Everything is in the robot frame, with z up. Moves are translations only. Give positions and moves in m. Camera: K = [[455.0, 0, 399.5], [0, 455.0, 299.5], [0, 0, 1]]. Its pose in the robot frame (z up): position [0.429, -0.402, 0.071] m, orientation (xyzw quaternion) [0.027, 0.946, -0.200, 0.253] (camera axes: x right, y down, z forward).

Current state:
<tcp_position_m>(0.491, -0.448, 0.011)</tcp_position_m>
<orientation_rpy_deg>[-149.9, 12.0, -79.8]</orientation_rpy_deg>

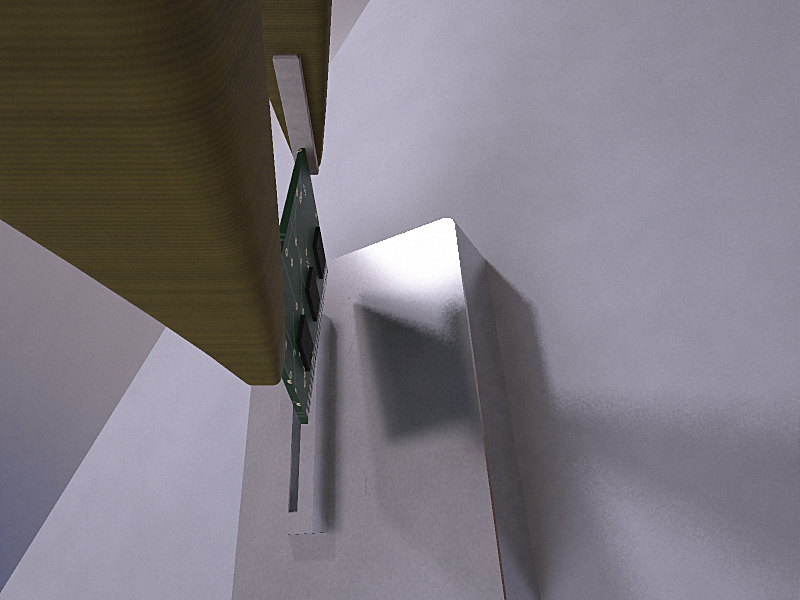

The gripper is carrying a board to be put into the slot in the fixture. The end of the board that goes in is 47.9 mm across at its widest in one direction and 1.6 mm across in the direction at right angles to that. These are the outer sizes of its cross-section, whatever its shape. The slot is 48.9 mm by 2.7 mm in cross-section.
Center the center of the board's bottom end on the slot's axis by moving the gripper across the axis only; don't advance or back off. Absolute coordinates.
(0.502, -0.430, 0.011)
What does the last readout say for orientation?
[-149.9, 12.0, -79.8]
